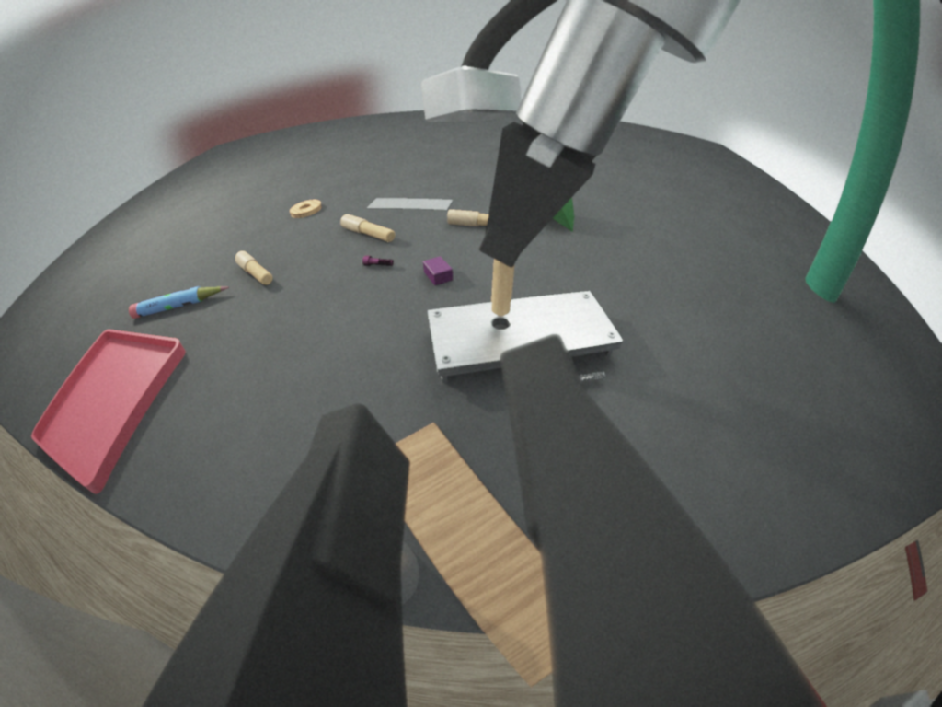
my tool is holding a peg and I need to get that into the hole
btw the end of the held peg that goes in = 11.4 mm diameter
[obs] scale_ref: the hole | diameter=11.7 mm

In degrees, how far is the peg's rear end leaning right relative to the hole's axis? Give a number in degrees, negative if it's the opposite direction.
+1
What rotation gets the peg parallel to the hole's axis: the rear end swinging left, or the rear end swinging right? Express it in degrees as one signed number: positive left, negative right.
+1
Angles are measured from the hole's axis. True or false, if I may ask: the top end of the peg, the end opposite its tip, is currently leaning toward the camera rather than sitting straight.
False
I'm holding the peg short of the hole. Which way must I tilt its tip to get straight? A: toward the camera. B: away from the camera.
B
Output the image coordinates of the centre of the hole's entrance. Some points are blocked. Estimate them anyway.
(501, 322)
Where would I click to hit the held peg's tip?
(500, 311)
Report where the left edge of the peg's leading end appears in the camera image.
(492, 311)
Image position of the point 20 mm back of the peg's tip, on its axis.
(502, 282)
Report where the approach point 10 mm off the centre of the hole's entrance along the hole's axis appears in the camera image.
(501, 309)
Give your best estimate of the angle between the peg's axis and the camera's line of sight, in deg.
55
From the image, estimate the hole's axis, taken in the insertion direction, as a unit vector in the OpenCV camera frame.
[0.03, 0.71, 0.71]
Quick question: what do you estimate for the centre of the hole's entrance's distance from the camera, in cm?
22.6 cm
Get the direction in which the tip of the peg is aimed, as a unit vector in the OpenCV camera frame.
[0.00, 0.76, 0.65]
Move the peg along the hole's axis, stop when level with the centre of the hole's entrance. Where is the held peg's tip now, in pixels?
(499, 323)
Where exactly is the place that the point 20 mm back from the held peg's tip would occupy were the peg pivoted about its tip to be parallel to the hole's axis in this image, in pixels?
(502, 284)
